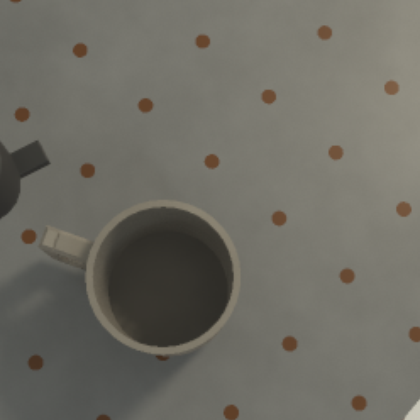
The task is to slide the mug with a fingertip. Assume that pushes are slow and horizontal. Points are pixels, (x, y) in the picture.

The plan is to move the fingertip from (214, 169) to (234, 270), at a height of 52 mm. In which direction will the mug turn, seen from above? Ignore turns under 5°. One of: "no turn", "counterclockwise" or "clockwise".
clockwise
